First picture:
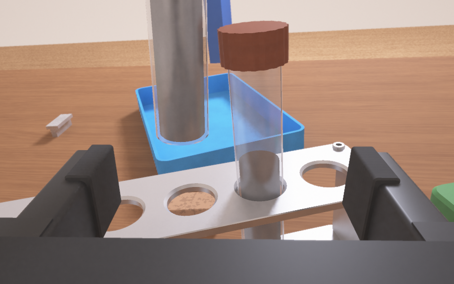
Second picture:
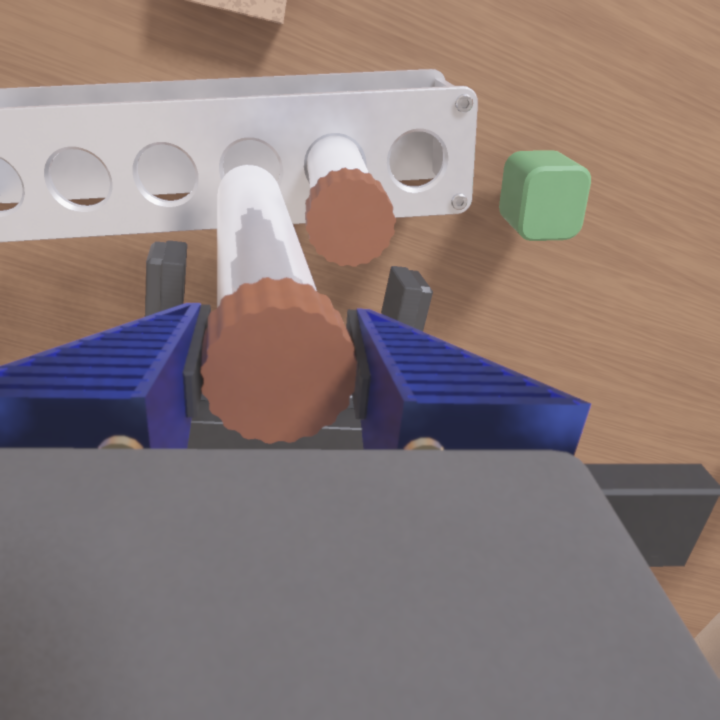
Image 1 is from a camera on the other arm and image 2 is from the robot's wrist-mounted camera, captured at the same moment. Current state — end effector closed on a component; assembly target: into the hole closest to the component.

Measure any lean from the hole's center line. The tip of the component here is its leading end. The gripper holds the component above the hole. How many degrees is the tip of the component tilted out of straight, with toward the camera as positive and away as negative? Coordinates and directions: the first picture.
+2°
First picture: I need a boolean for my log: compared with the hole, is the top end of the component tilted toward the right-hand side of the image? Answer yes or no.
yes
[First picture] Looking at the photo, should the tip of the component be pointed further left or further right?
It should be pointed further right.
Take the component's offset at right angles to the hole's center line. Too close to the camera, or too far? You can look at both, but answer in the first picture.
Too close.
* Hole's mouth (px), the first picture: [190, 198]
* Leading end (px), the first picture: [182, 135]
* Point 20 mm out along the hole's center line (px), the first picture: [184, 159]
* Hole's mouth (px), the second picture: [251, 170]
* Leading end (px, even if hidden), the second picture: [249, 196]
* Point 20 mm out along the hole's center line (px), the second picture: [248, 184]
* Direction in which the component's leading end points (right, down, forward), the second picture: [-0.20, -0.47, 0.86]
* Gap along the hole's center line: 31.5 mm
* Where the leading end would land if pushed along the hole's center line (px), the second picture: [253, 173]
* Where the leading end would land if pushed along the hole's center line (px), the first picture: [192, 199]
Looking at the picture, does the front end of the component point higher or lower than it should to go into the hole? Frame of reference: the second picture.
lower
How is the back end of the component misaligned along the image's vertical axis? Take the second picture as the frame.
Tilted up
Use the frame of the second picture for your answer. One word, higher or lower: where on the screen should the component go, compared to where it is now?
higher
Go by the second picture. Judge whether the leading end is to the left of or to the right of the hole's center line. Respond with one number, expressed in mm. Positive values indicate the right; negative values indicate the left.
0.7
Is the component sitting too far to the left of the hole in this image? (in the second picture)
No
